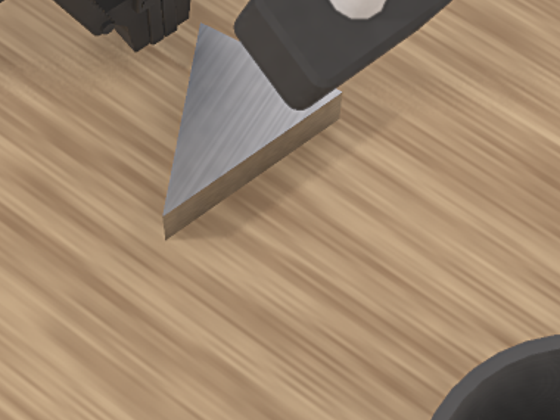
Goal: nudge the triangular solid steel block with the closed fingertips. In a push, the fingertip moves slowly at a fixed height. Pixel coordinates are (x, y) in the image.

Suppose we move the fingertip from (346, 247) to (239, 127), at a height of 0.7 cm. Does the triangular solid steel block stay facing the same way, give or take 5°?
Yes.
